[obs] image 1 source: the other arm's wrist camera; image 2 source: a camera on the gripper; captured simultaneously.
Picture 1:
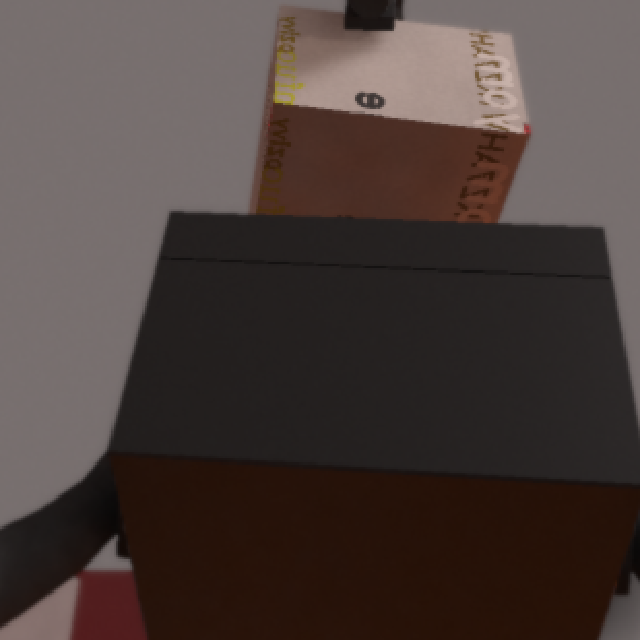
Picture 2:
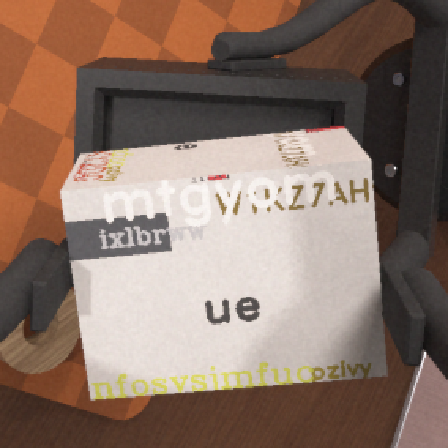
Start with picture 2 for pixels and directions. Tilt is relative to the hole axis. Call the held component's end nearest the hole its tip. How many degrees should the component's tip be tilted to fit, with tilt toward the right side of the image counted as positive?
3°
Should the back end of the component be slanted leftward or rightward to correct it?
It should be slanted leftward.
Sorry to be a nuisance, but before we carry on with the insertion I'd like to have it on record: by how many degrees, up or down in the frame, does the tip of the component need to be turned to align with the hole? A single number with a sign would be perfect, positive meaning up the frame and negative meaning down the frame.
-4°
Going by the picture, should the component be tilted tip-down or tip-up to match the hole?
tip-down
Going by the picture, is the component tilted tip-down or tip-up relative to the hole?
tip-up
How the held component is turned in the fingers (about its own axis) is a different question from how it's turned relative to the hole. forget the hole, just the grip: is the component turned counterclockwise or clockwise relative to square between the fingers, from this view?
counterclockwise
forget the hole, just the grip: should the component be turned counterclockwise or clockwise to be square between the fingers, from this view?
clockwise
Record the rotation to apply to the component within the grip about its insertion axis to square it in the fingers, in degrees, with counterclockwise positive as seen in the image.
-9°
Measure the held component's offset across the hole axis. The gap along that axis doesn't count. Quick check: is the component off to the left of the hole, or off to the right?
It's off to the right.
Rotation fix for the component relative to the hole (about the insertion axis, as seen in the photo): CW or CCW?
CW
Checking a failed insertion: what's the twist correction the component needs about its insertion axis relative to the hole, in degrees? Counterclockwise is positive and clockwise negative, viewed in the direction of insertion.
-9°
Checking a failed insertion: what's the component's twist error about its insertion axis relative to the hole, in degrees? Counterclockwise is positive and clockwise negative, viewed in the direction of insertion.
9°
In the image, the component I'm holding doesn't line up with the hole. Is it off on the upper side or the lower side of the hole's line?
lower
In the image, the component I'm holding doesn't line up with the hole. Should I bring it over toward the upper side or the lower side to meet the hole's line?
upper
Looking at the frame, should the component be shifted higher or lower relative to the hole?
Higher
